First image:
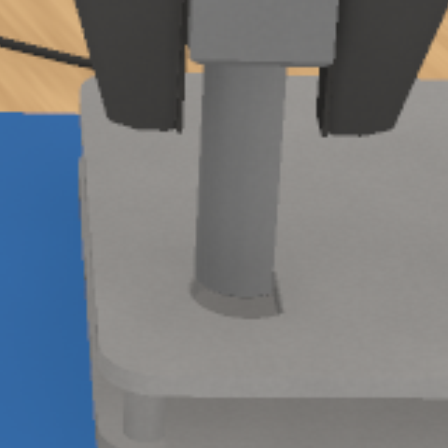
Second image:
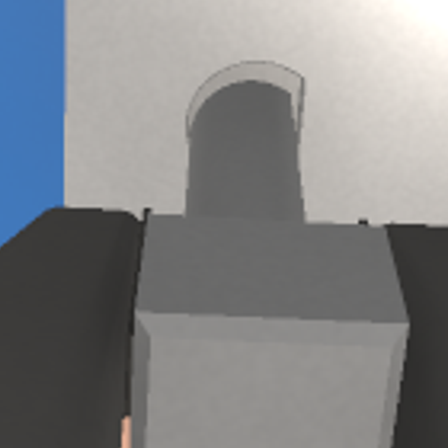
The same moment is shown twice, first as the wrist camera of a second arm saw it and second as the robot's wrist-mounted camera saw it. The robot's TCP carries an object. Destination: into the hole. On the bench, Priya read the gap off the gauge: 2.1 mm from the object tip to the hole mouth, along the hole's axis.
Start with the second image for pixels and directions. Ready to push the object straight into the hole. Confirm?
Yes. It's lined up and straight, so push it straight in.
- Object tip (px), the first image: (241, 275)
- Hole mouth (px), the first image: (244, 290)
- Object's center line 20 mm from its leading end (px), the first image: (250, 122)
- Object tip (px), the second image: (251, 136)
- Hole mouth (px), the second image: (256, 127)
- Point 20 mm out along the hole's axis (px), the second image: (262, 229)
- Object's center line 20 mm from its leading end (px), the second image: (255, 241)
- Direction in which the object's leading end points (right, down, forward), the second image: [-0.07, -0.40, 0.91]
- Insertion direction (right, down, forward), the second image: [-0.08, -0.40, 0.91]
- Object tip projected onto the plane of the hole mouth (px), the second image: (251, 127)
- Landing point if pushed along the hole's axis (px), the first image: (240, 290)
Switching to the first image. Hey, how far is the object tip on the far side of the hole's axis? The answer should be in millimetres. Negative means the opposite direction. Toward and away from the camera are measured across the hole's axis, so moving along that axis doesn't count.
0
